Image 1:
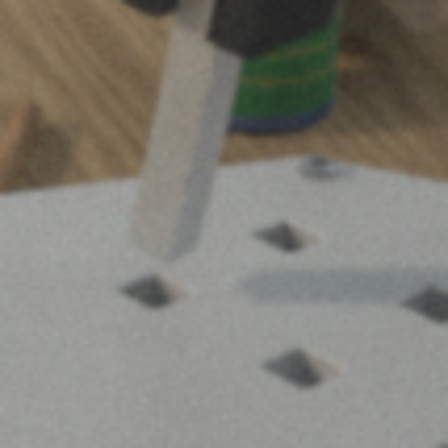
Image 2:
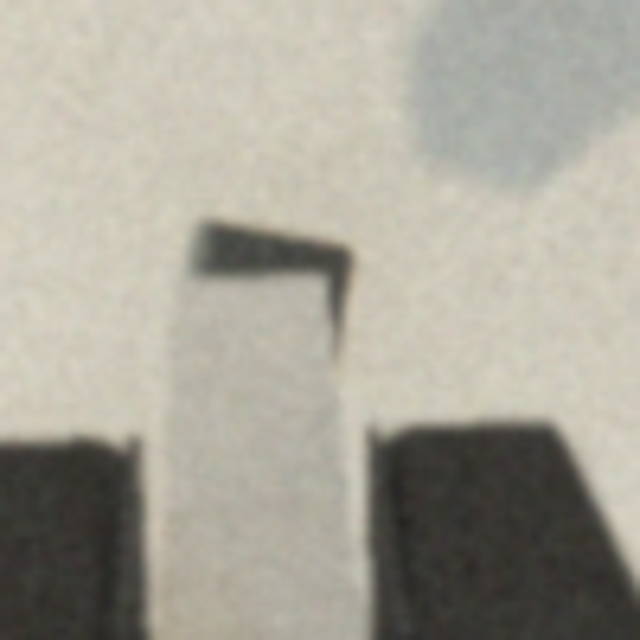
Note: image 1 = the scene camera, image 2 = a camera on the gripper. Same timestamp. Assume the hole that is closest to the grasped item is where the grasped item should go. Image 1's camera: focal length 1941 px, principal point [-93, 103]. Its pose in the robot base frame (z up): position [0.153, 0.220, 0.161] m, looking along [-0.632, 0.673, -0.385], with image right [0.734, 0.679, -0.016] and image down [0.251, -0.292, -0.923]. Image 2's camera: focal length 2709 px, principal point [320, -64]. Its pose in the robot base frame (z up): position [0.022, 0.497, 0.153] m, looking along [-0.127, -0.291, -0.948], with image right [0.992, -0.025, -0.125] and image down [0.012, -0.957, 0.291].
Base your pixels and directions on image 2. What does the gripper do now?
Swing the grasped item's tail end 8° to the left and 5° further from the camera, pivoting on its tip. Roll it 10° clockwise, as seen from its tail end. Move the grasped item 1.0 mm further from the camera. Then push it straight in.
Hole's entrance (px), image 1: [155, 290]
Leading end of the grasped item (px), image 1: [162, 246]
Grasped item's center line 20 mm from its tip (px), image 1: [188, 132]
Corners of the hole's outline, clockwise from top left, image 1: [115, 288], [156, 271], [195, 292], [154, 309]
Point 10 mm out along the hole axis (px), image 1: [157, 231]
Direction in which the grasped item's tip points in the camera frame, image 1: [-0.13, 0.88, 0.46]
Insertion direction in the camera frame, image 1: [0.02, 0.92, 0.38]
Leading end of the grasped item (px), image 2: [250, 348]
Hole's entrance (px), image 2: [266, 306]
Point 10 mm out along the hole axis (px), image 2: [238, 390]
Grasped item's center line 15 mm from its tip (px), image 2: [255, 479]
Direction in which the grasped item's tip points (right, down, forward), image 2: [-0.04, -0.25, 0.97]
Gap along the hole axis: 7.2 mm
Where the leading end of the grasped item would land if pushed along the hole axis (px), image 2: [270, 289]
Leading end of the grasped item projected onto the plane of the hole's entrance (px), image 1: [160, 288]
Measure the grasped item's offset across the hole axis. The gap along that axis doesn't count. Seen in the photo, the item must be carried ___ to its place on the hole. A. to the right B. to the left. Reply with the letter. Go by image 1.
B
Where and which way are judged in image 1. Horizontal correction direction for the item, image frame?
left
